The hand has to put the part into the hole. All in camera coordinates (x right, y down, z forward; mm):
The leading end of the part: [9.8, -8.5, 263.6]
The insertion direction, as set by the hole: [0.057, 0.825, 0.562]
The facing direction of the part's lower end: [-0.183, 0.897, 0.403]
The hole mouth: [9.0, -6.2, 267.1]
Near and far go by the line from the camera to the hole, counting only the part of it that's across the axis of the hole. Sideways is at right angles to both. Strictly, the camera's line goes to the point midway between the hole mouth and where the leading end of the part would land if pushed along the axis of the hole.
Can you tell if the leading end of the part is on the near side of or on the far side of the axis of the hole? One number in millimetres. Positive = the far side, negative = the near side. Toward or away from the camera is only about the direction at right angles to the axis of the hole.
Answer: -1.6
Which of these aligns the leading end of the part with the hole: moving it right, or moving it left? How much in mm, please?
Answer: Left, 1.1 mm
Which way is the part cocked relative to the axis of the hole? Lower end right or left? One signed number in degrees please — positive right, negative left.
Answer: -14
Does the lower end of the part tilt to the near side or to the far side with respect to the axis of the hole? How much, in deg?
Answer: Near side, 10°
